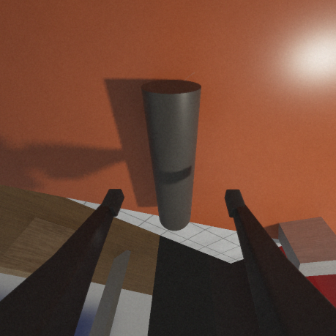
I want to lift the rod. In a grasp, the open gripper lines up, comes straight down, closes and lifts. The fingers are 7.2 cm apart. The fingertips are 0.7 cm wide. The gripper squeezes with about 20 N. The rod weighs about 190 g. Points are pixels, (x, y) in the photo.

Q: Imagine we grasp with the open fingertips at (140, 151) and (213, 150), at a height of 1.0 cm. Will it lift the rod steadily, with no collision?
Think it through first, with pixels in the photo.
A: Way in: clear.
The fingers overlap it by 3.1 cm from their tips.
Width at the pads: 4.0 cm
Once gripped, the pads press on it head-on.
Weight: about 190 g
Center of mass: (173, 169), 1.6 cm horizontally from the middle of where it's gripped
The pads can hold that.
Answer: Yes
